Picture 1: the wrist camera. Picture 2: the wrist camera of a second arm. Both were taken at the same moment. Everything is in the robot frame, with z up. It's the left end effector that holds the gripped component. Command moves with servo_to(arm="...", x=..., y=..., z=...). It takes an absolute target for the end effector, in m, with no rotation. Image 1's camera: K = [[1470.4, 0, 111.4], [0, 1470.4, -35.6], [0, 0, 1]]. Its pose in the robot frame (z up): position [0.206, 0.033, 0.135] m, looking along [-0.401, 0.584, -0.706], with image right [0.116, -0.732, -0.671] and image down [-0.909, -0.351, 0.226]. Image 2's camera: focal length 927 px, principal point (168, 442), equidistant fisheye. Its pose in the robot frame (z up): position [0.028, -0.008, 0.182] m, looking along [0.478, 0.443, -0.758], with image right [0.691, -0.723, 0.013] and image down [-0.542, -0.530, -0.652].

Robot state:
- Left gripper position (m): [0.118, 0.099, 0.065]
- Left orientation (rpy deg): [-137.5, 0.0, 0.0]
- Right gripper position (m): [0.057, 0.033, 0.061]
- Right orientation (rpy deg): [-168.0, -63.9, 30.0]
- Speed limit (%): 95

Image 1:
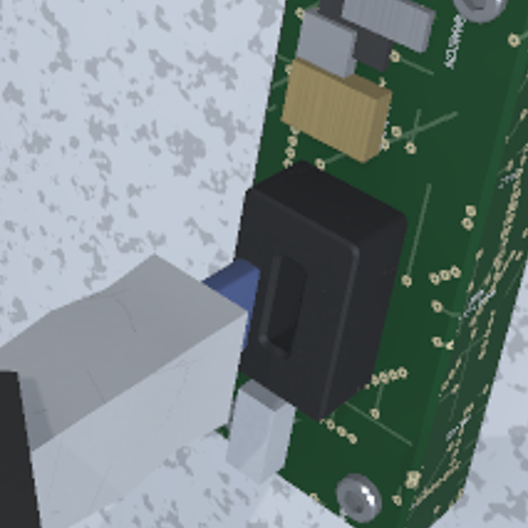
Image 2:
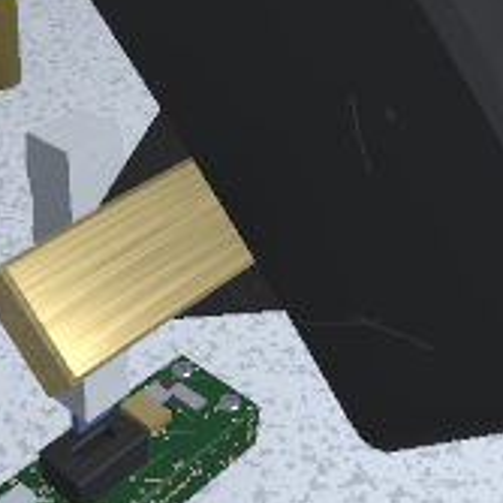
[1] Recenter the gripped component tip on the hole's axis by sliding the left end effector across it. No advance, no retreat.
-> servo_to(arm="left", x=0.116, y=0.097, z=0.065)
